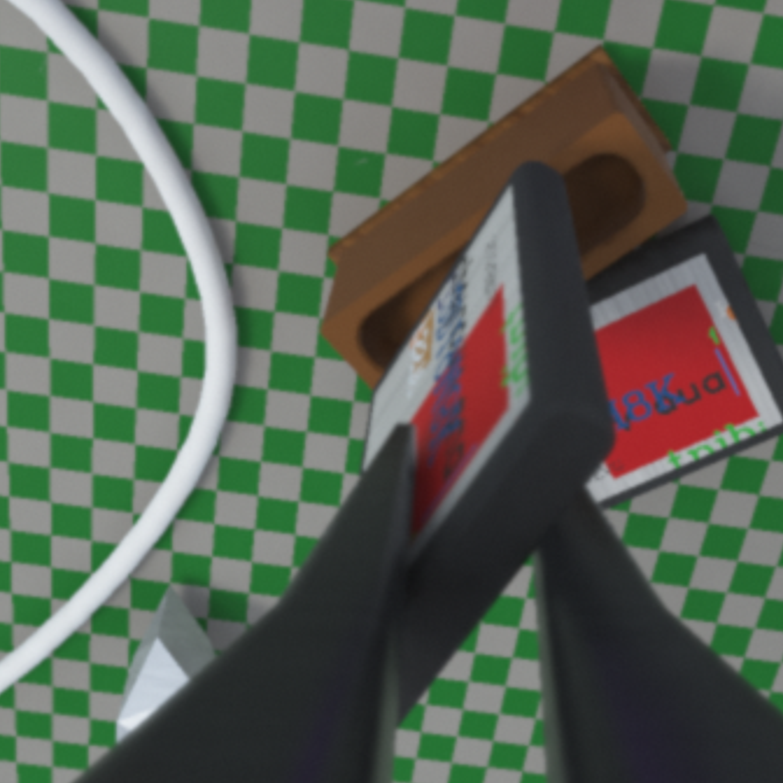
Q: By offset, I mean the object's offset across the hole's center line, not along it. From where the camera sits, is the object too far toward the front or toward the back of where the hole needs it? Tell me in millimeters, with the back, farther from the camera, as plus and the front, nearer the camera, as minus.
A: +1 mm
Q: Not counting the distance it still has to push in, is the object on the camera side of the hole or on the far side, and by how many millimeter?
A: On the far side, 1 mm.
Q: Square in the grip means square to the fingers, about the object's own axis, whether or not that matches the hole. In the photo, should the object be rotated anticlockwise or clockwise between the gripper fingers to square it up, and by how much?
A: It should be rotated 30.9° anticlockwise between the fingers.
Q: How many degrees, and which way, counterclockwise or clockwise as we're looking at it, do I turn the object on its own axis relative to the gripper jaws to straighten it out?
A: 30.9 degrees counterclockwise
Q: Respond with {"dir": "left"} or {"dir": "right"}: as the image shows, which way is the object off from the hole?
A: {"dir": "left"}
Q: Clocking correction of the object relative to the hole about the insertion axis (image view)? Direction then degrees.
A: CW 21.4 deg
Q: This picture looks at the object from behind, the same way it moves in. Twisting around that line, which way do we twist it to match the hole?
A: Clockwise.
